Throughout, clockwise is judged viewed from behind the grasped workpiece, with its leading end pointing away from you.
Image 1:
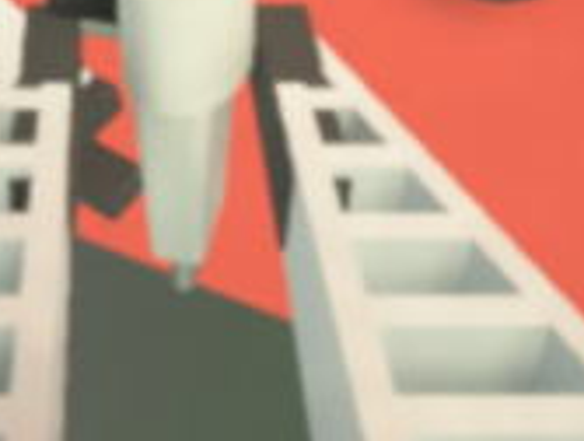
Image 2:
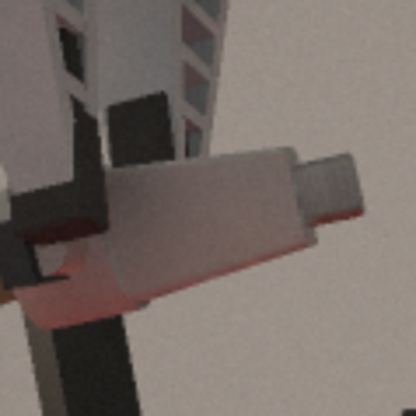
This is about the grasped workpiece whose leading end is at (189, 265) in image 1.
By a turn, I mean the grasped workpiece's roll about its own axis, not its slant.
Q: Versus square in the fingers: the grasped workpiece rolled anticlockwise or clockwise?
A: Clockwise
